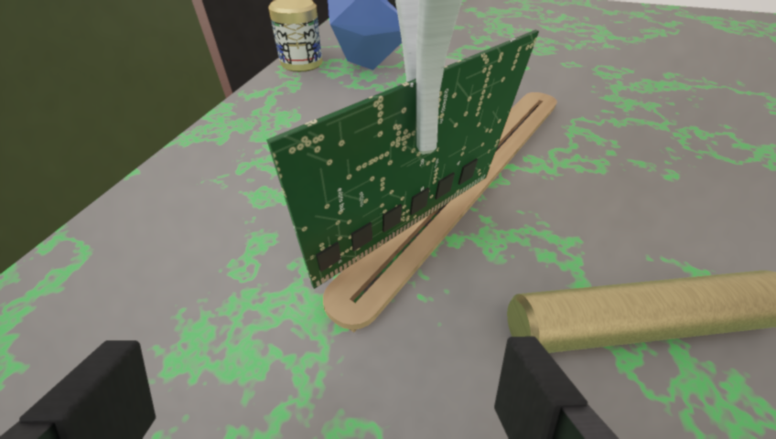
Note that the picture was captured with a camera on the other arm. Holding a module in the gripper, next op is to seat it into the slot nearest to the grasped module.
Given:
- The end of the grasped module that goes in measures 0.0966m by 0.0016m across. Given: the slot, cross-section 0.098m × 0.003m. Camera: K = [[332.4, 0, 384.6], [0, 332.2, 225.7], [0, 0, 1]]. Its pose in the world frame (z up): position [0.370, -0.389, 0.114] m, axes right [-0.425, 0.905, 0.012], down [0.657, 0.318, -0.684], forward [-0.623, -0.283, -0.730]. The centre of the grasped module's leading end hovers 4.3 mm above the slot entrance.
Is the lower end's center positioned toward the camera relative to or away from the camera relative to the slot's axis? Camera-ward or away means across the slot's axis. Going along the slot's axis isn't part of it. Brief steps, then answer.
Lower end at [410, 225], slot at [424, 224]
Gap along the axis ≈ 4.3 mm
Pushed straight in, it lands at [410, 231]
Its miss has a component of 9.0 px toward the camera
Scale that way ≈ 1.65 px/mm
Offset = 9.0 / 1.65 = 5.5 mm
Answer: Toward
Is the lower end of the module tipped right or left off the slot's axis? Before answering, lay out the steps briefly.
Lower end at [410, 225]
30 mm back along its center line: [417, 173]
If it were straight, that would be at [416, 168]
The difference has a component of 2.2 px right
At about 2.79 px/mm, that's 2.2 / 2.79 = 0.8 mm
Its rear end leans asin(0.8 / 30) = 2° that way, so its lower end points left
Answer: Left
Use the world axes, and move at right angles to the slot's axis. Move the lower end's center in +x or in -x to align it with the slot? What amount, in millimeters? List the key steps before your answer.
Move right ≈ 5.9 mm, along [-0.28, 0.96, 0.00]
Move away from the camera ≈ 5.4 mm, along [-0.96, -0.28, 0.00]
x: 5.9 × -0.28 + 5.4 × -0.96 = -6.8 mm
Answer: 6.8 mm -x
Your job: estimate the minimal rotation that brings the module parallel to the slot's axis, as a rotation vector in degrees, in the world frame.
[3, -4, 0]
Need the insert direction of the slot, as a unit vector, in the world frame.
[0.00, 0.00, -1.00]
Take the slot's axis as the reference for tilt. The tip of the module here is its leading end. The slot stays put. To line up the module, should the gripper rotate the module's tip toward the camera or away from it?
Rotate the tip 5° toward the camera.
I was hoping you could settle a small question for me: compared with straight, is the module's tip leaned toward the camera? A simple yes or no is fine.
No
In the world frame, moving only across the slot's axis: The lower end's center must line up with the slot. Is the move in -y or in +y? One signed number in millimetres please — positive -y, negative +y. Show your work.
Move right ≈ 5.9 mm, along [-0.28, 0.96, 0.00]
Move away from the camera ≈ 5.4 mm, along [-0.96, -0.28, 0.00]
y: 5.9 × 0.96 + 5.4 × -0.28 = 4.2 mm
Answer: -4.2
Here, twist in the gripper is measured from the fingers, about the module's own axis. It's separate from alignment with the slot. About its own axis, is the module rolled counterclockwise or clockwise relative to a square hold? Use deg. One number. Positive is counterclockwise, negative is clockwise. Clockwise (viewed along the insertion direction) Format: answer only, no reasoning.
27
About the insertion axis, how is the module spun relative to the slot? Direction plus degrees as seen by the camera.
CW 14°
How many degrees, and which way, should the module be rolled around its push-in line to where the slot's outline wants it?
14° counterclockwise.
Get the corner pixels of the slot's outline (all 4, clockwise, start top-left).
[470, 171], [476, 173], [357, 301], [351, 296]
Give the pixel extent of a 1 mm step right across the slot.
2.3
